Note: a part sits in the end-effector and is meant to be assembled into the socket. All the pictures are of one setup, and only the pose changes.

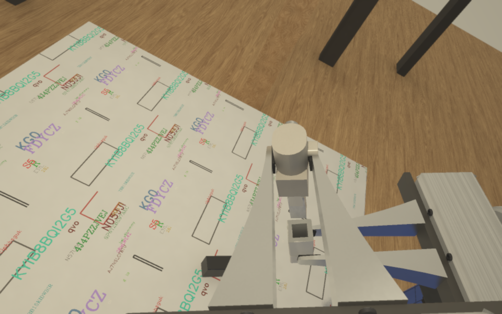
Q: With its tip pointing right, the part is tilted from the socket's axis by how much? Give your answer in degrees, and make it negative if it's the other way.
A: +3
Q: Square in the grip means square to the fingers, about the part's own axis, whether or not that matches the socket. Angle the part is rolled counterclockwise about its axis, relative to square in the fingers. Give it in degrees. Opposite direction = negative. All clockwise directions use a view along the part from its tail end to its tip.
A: -5
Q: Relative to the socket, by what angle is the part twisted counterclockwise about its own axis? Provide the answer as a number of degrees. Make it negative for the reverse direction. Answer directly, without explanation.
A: -5
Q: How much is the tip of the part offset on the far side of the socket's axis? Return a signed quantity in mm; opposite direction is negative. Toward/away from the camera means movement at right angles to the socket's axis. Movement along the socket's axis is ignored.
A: +1
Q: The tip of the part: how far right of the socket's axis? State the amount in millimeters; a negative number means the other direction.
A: 0
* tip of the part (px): [298, 211]
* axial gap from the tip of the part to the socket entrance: 20 mm

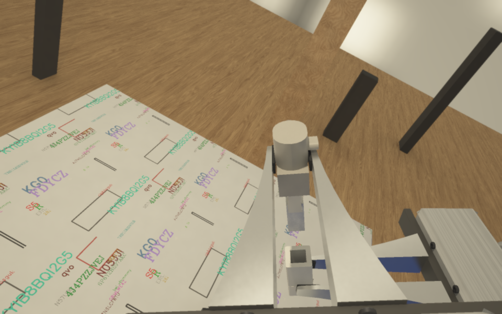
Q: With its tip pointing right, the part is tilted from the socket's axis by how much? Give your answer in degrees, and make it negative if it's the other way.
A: 0
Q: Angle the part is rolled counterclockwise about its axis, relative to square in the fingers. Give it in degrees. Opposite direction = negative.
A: 0
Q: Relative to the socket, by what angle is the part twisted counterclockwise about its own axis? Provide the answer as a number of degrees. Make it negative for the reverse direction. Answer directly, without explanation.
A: 0
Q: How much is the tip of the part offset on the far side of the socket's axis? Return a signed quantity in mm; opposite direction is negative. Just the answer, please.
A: 0
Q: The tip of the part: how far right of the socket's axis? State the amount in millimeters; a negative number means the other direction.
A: 0
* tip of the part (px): [296, 225]
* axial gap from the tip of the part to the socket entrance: 29 mm

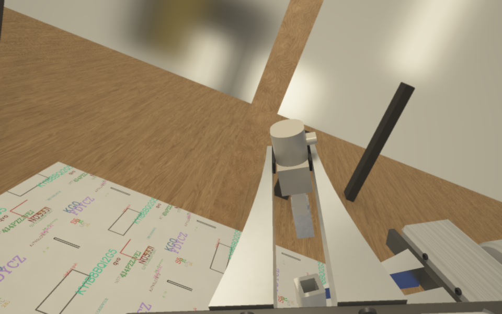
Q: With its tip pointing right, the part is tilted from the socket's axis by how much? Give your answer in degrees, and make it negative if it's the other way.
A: +3
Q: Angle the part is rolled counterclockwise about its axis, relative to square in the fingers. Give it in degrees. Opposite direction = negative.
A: 0
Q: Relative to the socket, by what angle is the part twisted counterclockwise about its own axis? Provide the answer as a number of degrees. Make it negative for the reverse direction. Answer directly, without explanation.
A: -13
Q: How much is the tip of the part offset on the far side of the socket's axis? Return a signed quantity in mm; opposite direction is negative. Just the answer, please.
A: -4
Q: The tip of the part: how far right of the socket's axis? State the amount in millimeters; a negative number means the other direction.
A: +1
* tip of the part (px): [305, 232]
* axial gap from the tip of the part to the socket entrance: 46 mm
